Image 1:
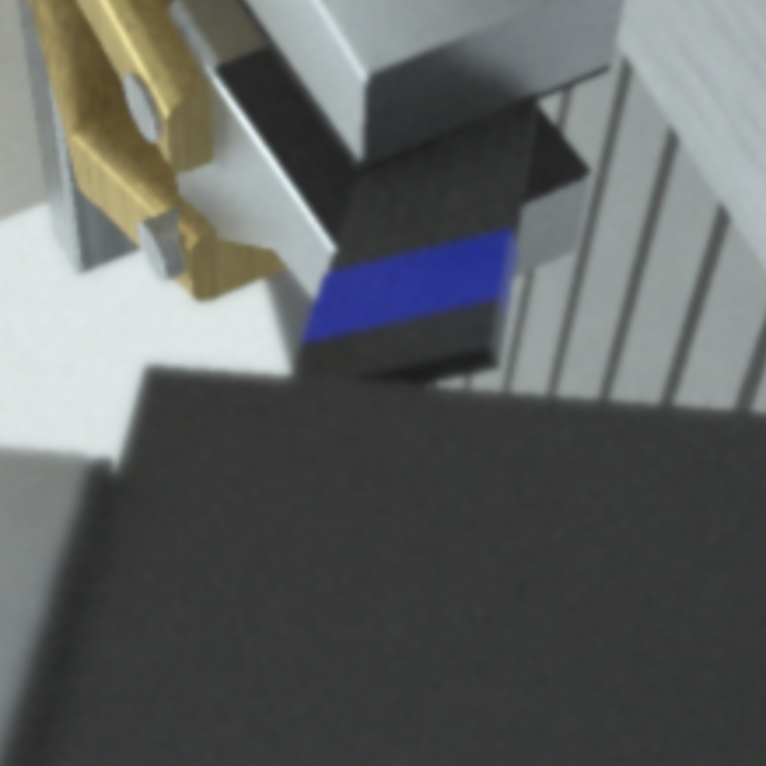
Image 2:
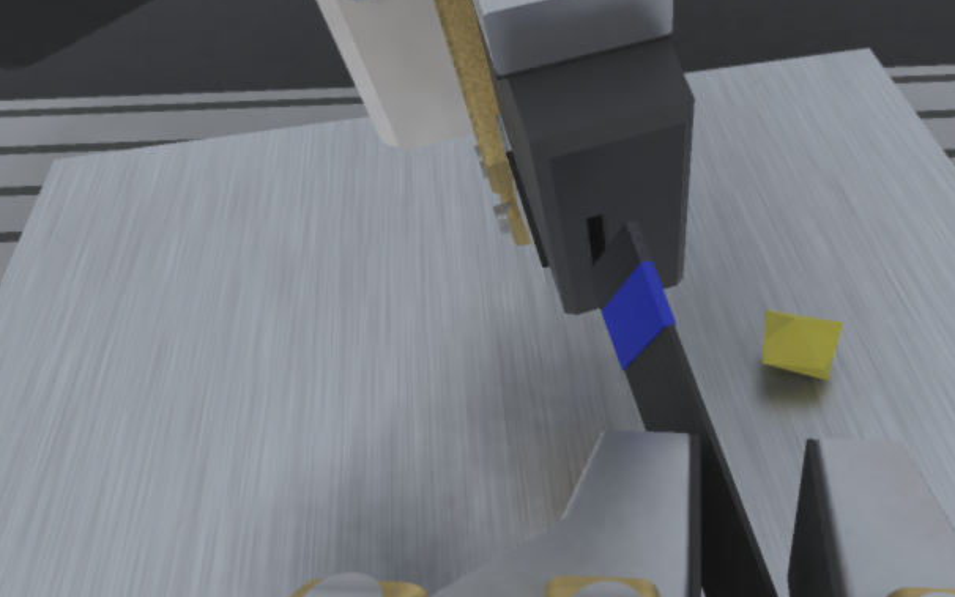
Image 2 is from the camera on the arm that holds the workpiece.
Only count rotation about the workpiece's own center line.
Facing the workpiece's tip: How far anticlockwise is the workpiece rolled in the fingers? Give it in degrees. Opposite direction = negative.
25.5
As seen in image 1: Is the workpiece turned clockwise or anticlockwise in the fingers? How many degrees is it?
Anticlockwise, 25.5 deg
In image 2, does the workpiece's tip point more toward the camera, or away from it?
Away
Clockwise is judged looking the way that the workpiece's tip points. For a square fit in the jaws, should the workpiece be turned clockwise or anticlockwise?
Anticlockwise
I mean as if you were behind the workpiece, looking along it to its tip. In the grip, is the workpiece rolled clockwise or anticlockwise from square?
Clockwise
